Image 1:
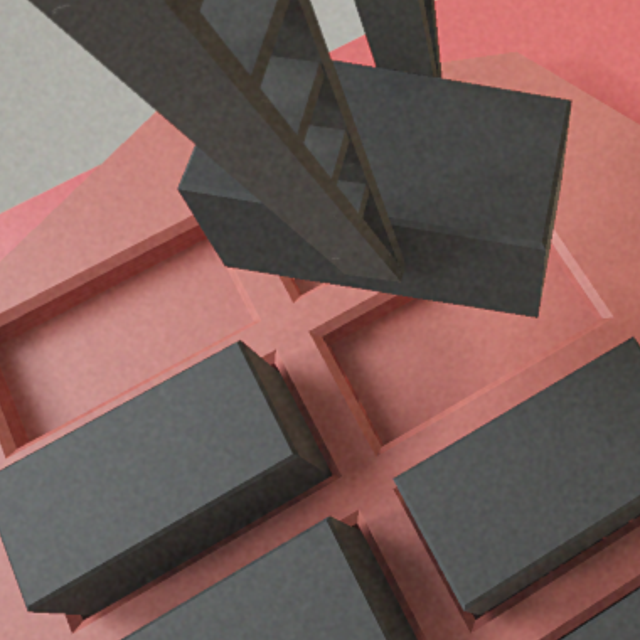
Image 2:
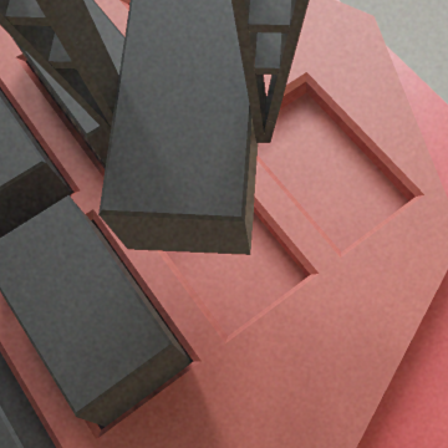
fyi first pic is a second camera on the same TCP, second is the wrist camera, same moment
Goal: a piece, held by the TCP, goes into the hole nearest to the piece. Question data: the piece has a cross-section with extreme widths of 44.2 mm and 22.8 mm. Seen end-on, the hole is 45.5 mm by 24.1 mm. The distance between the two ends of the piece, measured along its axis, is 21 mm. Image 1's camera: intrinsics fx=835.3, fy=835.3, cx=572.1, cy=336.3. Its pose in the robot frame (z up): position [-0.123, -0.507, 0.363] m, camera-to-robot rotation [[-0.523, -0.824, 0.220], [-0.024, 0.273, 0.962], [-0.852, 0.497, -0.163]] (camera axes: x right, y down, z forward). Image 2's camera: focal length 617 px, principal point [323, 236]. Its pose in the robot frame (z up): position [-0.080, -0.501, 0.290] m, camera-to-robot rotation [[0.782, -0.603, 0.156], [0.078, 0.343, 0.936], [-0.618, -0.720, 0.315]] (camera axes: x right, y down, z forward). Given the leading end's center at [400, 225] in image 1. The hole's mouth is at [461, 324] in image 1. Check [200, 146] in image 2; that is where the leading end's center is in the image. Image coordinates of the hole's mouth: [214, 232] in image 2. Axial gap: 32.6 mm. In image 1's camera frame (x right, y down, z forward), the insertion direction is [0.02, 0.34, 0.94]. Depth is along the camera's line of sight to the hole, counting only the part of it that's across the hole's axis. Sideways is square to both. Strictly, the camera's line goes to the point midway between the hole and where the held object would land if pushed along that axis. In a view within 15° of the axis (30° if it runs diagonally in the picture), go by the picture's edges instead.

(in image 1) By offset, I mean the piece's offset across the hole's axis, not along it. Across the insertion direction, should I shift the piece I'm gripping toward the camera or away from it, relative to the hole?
I should shift it toward the camera.

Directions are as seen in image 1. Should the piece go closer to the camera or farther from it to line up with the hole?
Closer

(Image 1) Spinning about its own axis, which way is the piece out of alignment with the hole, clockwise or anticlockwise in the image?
It's out clockwise.

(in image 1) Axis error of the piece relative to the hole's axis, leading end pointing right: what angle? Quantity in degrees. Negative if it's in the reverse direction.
-7

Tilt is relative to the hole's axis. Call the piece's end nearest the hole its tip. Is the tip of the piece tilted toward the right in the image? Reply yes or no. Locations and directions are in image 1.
no

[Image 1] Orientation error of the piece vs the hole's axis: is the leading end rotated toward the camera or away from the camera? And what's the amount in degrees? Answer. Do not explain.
1° toward
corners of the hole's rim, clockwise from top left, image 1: [319, 333], [535, 215], [602, 315], [379, 445]
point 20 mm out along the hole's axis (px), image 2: [198, 195]
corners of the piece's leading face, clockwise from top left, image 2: [157, 50], [261, 56], [247, 252], [132, 247]
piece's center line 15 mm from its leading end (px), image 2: [189, 108]
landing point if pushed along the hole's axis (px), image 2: [225, 216]
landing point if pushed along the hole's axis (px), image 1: [438, 309]
